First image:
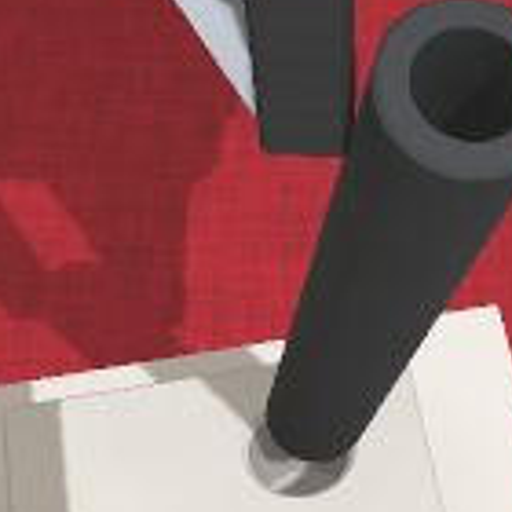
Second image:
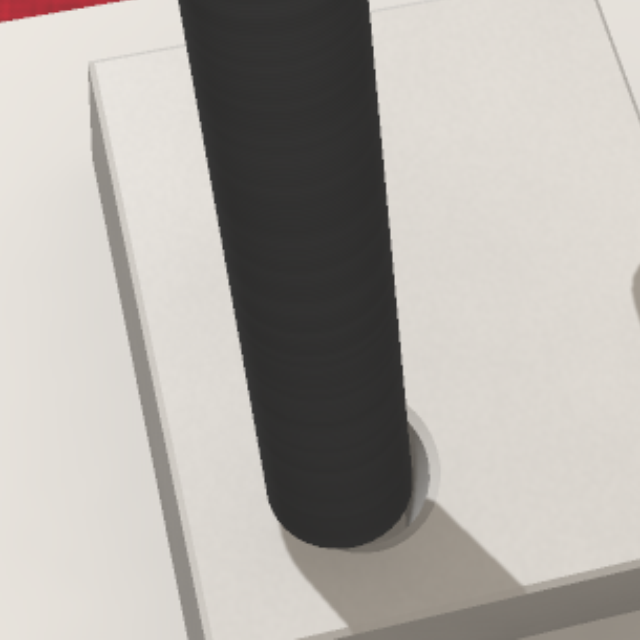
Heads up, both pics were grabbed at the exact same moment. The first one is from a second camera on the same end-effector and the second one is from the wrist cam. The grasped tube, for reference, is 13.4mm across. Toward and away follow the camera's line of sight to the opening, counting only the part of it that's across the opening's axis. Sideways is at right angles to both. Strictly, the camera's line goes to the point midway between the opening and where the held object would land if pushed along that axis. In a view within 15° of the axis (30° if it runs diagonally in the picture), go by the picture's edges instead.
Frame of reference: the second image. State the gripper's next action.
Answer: Swing the grasped tube's top 14 deg to the right and 13 deg toward the viewer, pivoting on its tip. Move the grasped tube 1 mm to the right and 3 mm away from the viewer. Then slide it straight in.
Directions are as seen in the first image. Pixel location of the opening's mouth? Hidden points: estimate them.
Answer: (299, 446)
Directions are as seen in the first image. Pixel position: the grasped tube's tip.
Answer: (316, 413)
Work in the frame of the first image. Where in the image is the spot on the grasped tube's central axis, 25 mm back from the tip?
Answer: (336, 369)
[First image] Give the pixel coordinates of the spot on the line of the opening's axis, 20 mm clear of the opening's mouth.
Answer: (291, 368)
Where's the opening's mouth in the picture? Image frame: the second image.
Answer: (358, 467)
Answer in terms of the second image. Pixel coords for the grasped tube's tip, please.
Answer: (339, 481)
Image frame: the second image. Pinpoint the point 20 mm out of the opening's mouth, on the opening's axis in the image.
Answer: (381, 403)
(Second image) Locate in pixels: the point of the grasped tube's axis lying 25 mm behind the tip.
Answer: (316, 313)
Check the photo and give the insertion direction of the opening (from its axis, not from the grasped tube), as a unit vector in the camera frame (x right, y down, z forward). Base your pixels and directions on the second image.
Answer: [-0.05, 0.55, 0.84]
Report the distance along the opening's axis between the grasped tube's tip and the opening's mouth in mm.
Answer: 5 mm
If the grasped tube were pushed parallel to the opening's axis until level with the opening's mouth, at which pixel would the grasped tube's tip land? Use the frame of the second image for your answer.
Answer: (334, 494)
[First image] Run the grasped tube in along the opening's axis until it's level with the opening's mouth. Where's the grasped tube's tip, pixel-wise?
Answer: (317, 430)
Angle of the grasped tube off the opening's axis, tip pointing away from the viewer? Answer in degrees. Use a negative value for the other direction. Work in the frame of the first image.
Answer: 19
